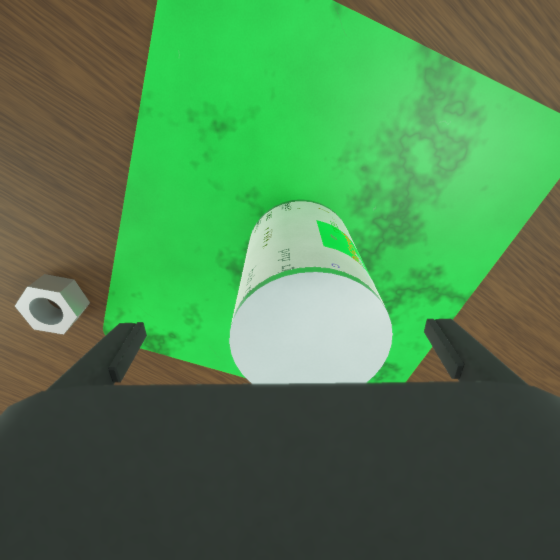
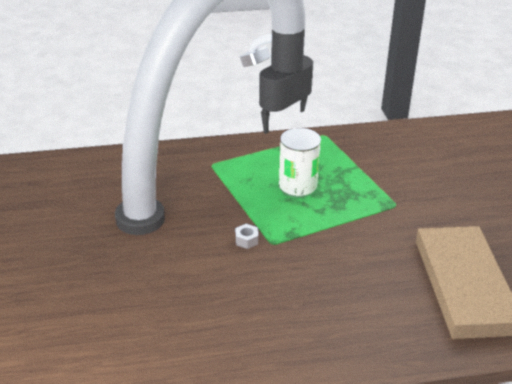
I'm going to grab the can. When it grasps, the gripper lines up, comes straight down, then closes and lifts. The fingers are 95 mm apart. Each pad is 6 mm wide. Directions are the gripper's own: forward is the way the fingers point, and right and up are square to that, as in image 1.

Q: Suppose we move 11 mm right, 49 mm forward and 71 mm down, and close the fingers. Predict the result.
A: It slips out as the fingers close.

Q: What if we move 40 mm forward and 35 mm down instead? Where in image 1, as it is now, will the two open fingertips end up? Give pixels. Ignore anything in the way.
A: [188, 338] and [381, 335]

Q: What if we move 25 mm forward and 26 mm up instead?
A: [154, 231] and [412, 227]

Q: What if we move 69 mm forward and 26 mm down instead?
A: [198, 292] and [369, 289]

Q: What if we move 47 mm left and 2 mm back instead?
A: [6, 334] and [287, 330]

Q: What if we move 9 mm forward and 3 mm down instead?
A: [155, 319] and [414, 315]

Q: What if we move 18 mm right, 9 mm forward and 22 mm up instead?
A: [194, 258] and [480, 253]

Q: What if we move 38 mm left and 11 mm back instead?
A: [12, 352] and [314, 349]
